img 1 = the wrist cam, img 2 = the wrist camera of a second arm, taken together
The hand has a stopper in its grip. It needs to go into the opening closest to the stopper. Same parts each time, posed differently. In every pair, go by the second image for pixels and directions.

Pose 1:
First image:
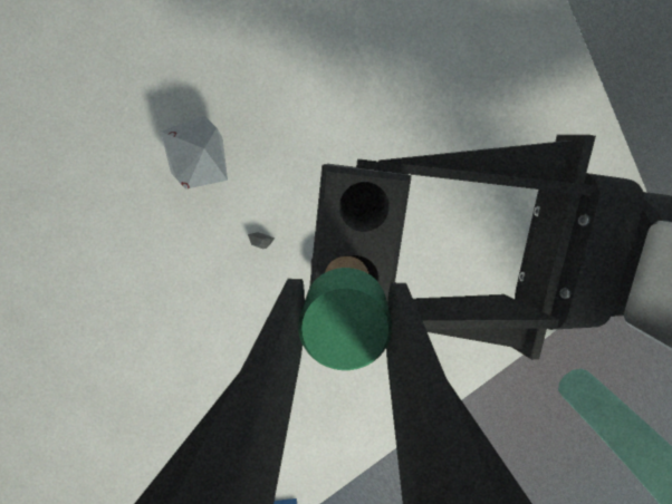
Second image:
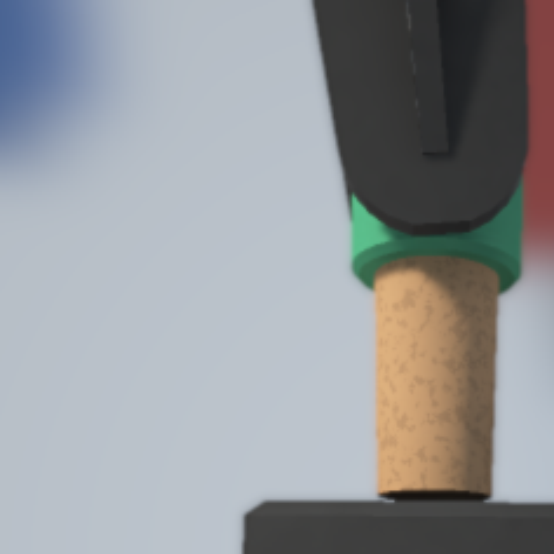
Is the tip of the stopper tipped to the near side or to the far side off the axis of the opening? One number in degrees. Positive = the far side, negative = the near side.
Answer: 0
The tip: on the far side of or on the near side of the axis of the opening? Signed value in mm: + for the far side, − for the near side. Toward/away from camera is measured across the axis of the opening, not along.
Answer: 2.9
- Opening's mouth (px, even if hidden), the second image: [427, 512]

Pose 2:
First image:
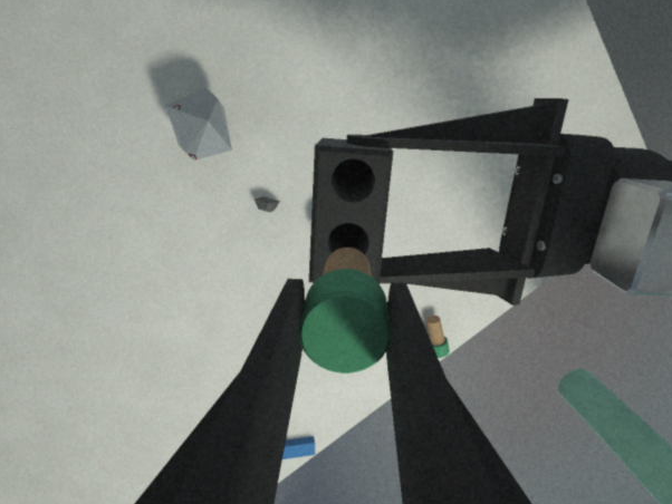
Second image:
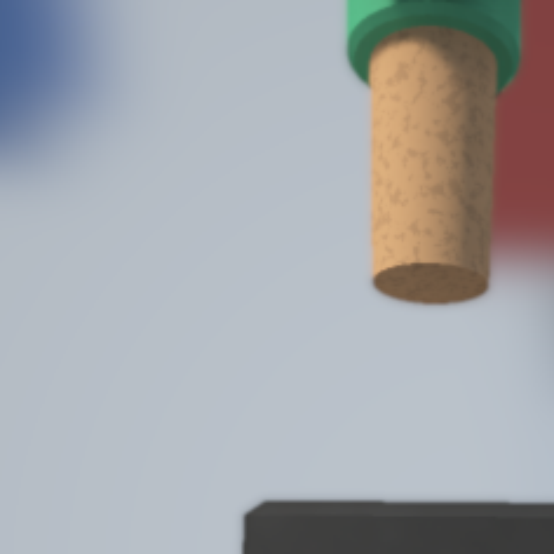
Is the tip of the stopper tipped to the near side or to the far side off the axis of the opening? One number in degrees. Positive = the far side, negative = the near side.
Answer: 0
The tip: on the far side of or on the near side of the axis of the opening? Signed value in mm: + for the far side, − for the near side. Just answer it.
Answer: 0.0
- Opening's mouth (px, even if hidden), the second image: [427, 512]

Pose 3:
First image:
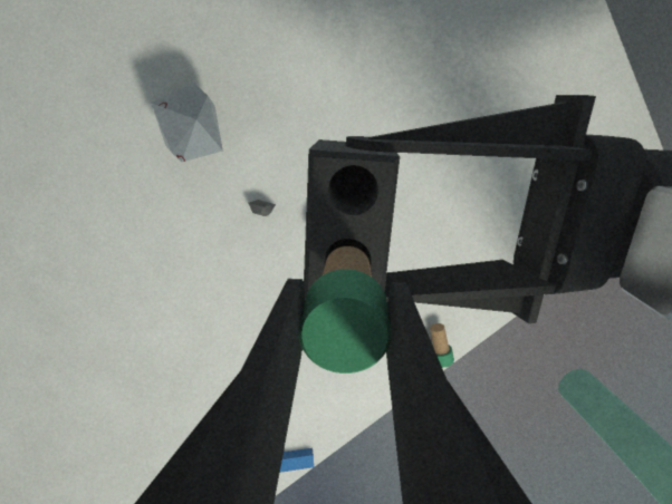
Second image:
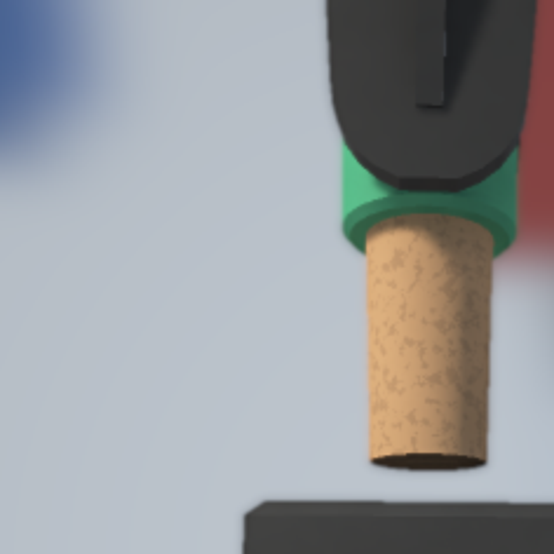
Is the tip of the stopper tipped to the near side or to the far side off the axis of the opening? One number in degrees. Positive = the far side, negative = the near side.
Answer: 0
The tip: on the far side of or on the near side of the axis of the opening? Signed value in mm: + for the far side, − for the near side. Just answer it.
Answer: 0.0
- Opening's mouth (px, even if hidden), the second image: [427, 512]
